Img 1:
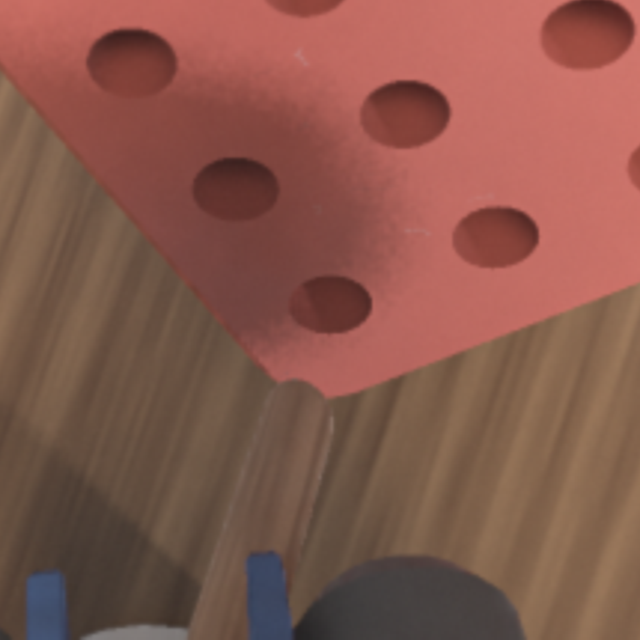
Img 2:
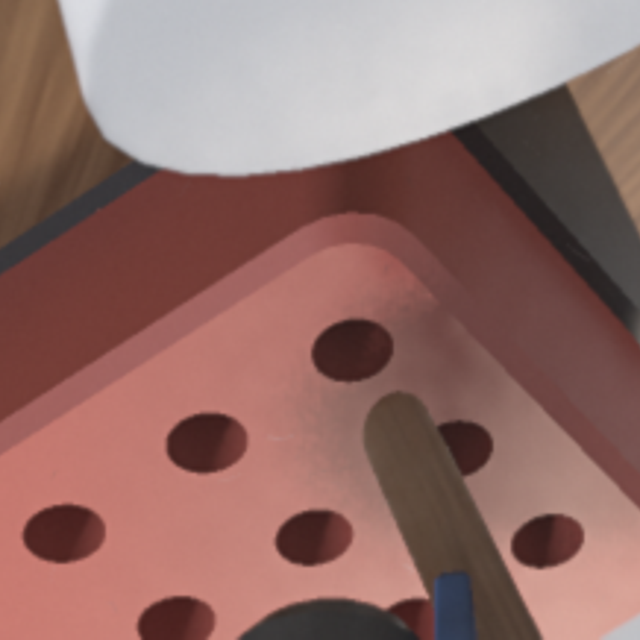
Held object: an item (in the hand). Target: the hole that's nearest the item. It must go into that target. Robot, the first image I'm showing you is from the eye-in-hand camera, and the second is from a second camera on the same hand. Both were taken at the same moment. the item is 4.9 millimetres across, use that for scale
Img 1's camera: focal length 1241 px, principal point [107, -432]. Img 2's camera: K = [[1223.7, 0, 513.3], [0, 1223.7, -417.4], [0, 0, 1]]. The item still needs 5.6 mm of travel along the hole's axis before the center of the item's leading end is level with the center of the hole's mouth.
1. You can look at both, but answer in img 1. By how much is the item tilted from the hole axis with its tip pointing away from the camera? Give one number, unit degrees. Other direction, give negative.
+5

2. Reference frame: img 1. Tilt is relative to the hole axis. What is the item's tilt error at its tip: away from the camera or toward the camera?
The tip is off by 5° away from the camera.

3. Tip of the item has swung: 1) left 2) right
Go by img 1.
2

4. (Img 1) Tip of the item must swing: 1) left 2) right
1

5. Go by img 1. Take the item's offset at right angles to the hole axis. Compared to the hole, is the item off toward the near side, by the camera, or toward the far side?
Toward the far side, 0.9 mm.

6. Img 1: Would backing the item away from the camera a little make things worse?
Yes
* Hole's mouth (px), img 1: [330, 305]
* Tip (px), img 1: [306, 390]
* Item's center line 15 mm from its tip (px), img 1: [239, 612]
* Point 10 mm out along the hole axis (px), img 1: [349, 444]
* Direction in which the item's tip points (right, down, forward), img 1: [0.41, -0.32, 0.86]
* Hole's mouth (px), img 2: [352, 350]
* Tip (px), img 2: [384, 404]
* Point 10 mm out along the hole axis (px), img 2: [352, 483]
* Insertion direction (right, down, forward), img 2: [-0.12, -0.29, 0.95]
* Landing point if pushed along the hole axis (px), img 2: [382, 334]
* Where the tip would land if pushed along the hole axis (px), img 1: [298, 315]
